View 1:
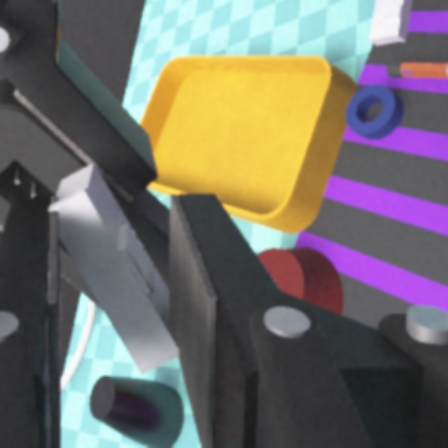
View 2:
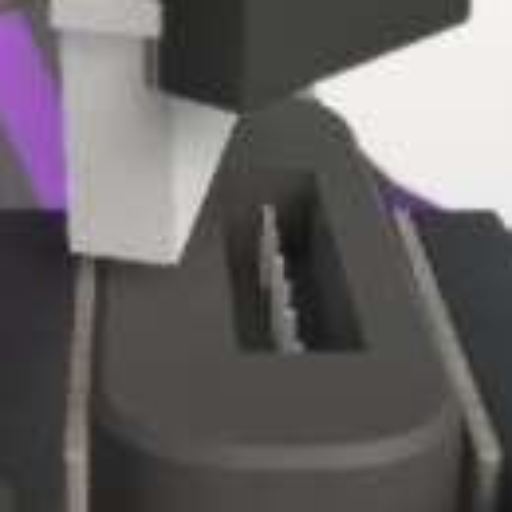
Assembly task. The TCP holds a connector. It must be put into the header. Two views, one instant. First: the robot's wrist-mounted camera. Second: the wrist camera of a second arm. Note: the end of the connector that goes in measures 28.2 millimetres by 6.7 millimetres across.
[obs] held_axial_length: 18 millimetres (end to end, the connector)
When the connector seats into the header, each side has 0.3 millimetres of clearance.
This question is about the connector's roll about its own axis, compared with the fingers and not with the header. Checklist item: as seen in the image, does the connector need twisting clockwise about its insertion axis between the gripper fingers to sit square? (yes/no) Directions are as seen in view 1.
Yes

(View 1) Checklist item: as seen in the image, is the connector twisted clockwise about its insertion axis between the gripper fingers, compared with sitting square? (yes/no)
No

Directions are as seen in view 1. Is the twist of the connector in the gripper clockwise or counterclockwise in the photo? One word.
counterclockwise

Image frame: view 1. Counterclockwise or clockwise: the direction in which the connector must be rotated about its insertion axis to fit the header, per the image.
counterclockwise

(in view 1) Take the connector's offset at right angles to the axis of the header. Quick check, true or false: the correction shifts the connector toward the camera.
True

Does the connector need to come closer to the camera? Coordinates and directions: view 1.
Yes.

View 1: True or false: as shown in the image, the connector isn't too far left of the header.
True

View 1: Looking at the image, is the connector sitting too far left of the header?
No

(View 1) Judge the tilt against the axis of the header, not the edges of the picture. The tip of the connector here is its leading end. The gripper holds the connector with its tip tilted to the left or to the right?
The tip is tilted to the right.

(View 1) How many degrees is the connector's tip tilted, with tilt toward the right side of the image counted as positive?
5.9°

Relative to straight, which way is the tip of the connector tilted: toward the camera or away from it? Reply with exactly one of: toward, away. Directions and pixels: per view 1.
away
